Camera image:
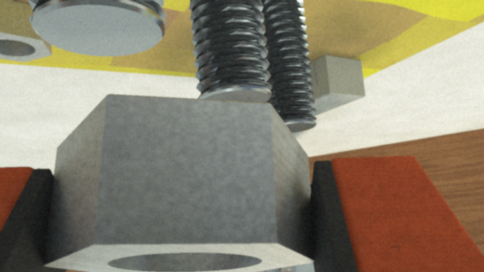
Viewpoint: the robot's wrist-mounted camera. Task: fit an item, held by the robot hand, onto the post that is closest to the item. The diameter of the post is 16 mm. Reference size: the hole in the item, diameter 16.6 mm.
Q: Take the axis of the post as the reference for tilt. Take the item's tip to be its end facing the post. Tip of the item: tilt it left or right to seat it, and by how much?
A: Left by 7°

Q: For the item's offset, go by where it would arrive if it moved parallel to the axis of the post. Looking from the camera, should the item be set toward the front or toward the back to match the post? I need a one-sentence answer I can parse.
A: It should be set toward the back.

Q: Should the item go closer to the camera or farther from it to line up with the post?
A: Farther

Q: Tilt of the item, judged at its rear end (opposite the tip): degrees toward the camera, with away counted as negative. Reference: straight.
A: 12°

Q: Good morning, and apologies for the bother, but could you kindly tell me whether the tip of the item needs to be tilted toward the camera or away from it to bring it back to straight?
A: Toward

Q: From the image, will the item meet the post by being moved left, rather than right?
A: Yes

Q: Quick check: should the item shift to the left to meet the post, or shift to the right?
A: It should shift to the left.
